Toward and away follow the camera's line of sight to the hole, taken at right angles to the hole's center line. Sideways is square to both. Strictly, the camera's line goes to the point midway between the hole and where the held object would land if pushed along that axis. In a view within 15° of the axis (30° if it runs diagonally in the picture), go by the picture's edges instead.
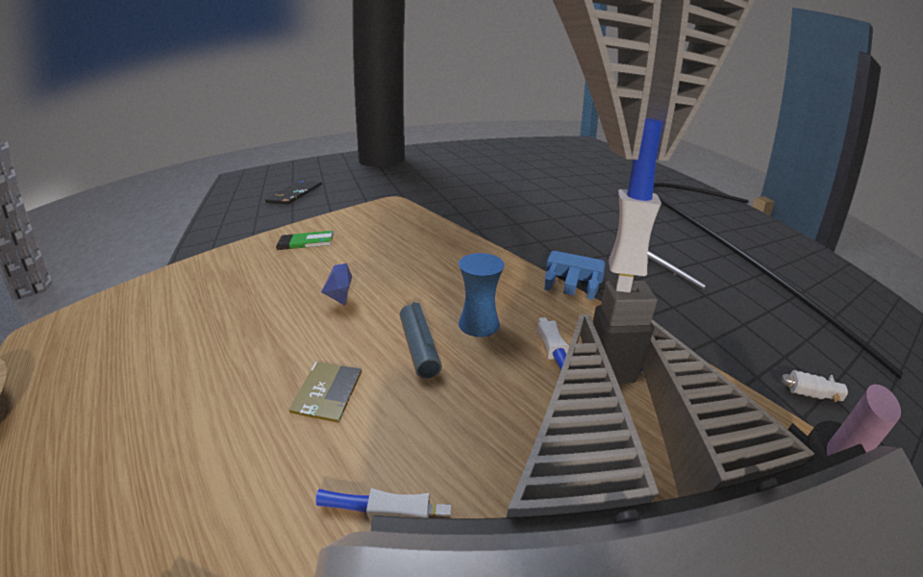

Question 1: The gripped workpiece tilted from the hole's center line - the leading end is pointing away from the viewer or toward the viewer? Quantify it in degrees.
away, 1°

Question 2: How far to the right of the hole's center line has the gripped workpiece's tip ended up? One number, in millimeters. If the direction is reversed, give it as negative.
-2

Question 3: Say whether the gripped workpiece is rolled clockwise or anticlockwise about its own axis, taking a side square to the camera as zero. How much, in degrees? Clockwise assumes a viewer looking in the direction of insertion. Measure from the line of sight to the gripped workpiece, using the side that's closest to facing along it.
Can't tell exactly from this view: probably between 19° clockwise and 15° anticlockwise. A closer look or another angle would help.

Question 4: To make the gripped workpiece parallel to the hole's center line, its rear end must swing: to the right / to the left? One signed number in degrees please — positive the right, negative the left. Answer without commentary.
+1

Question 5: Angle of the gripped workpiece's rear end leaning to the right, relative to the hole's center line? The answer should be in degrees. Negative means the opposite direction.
-1

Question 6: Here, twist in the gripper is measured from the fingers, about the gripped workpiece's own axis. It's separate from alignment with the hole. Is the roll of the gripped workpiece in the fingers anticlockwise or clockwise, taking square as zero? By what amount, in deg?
Hard to tell from this view: somewhere between 35° clockwise and 0°. I'd look again from closer, or from another side.

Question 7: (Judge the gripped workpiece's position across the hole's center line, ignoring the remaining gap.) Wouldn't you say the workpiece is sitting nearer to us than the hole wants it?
Yes

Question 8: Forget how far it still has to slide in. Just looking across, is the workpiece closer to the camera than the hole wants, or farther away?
closer

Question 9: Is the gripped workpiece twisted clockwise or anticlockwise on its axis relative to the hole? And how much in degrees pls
Can't tell exactly from this view: somewhere between 28° clockwise and 7° anticlockwise. I'd look again from closer, or from another side.

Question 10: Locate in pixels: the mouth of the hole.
(631, 289)

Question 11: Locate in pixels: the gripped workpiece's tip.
(623, 290)

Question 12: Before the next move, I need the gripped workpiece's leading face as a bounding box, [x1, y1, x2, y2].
[616, 287, 630, 292]

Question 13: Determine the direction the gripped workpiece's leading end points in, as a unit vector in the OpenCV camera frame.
[0.03, 0.84, 0.54]

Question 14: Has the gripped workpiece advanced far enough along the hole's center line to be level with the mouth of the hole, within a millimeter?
yes

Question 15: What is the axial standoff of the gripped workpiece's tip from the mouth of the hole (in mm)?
1 mm

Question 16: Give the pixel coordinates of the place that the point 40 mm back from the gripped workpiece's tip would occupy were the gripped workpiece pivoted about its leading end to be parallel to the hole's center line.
(648, 146)

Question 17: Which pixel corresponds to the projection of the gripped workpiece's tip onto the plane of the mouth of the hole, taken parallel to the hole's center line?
(622, 291)

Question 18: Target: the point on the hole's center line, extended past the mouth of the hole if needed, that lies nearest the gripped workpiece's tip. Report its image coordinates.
(631, 288)
